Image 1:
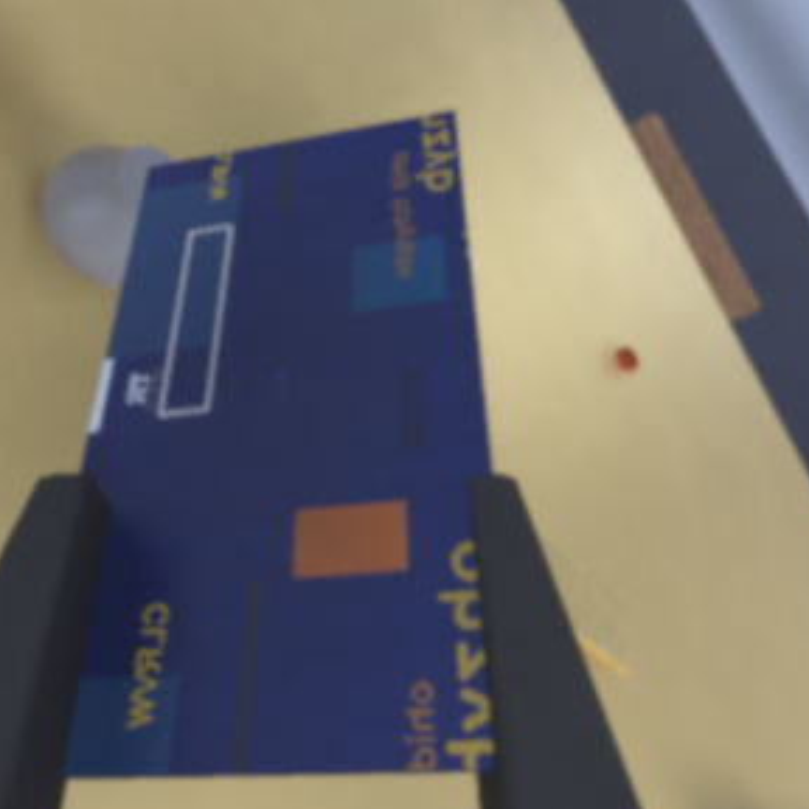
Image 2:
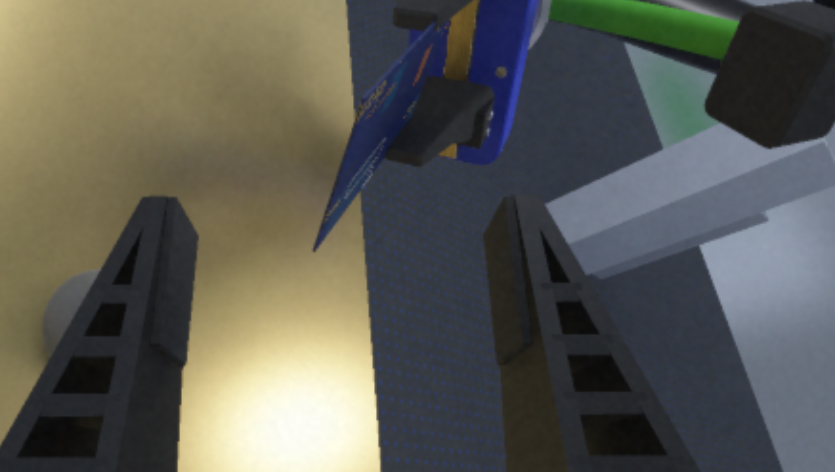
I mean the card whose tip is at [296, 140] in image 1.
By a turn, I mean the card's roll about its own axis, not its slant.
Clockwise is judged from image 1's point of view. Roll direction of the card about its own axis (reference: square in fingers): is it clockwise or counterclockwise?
Counterclockwise
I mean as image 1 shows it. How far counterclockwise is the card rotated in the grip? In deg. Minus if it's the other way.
+16
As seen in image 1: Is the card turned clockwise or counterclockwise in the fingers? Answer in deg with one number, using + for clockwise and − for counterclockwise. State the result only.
-16
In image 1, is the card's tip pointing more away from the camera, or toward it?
Away
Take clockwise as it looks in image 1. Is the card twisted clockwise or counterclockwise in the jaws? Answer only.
Counterclockwise
